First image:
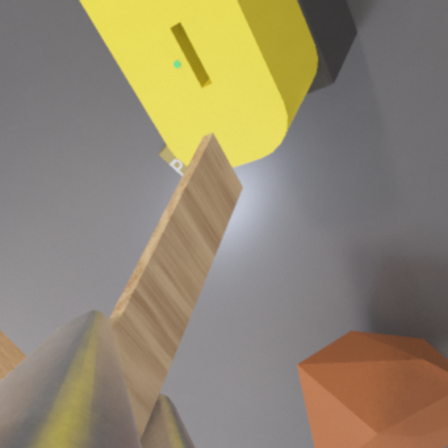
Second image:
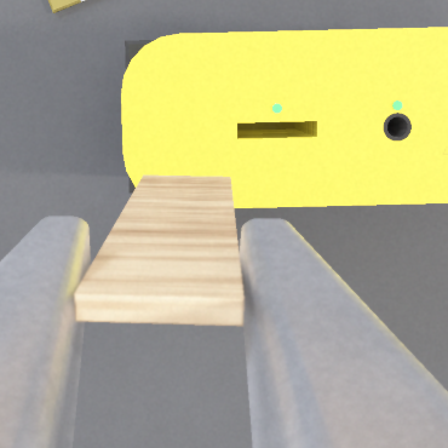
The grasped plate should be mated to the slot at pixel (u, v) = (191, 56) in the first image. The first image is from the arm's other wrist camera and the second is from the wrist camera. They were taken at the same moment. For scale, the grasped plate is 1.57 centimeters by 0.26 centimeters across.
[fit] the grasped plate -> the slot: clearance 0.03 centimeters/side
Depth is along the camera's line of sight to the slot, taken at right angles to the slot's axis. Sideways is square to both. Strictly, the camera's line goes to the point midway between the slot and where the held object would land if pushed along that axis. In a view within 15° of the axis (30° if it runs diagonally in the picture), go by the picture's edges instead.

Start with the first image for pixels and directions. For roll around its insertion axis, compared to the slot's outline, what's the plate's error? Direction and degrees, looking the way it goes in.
Clockwise 2.1°

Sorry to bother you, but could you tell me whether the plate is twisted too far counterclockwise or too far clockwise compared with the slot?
Clockwise

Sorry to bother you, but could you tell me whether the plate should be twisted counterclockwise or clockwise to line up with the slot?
Counterclockwise

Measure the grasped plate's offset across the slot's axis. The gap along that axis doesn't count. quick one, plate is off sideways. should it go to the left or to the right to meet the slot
to the left

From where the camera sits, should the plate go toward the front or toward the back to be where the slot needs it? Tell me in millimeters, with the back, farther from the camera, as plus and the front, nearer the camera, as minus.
-2.1 mm

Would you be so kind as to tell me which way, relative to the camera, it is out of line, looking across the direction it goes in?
Away from the camera

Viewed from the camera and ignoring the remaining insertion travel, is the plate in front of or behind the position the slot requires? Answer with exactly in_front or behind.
behind

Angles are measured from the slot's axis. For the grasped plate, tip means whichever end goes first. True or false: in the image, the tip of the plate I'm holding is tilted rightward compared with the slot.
False

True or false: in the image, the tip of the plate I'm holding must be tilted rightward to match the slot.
True

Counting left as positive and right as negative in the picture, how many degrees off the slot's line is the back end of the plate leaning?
-4.1°
